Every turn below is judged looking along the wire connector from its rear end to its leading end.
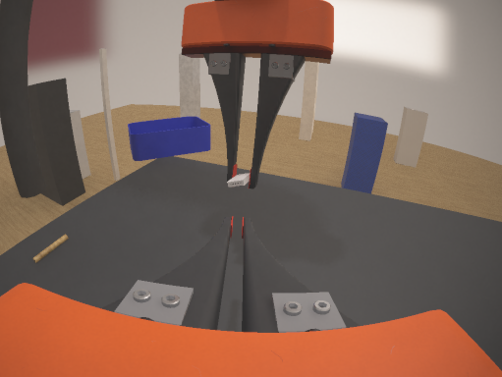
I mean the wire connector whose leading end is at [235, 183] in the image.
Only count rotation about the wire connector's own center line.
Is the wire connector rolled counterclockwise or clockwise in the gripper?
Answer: clockwise
